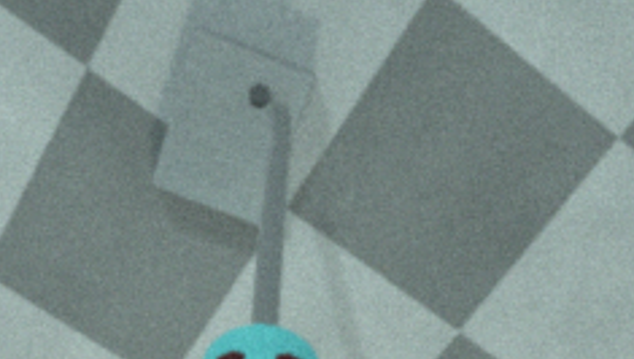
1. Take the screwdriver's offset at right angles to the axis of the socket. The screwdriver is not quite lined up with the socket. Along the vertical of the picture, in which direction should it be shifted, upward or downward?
Upward
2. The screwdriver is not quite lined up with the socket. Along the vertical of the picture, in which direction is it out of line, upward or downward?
Downward
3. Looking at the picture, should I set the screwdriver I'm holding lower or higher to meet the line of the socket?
higher
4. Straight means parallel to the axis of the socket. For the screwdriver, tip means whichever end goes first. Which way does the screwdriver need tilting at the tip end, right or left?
Left
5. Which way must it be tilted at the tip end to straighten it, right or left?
left
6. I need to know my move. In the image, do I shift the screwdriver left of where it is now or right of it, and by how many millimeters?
Left of it, 4.6 mm
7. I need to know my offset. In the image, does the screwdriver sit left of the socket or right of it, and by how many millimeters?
Right of it, 4.6 mm
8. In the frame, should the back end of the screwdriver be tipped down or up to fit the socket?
up
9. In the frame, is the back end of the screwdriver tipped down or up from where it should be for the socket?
down
